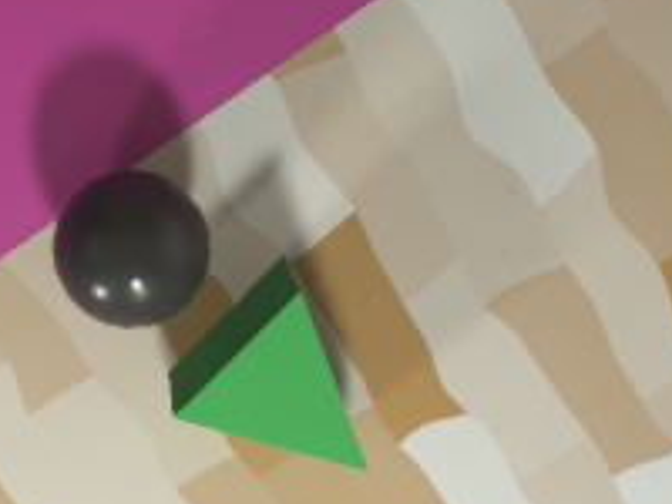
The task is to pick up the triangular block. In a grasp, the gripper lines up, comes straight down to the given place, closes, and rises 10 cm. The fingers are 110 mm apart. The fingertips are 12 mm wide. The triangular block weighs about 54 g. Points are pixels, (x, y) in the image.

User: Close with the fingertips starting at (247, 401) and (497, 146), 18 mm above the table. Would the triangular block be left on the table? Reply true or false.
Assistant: true
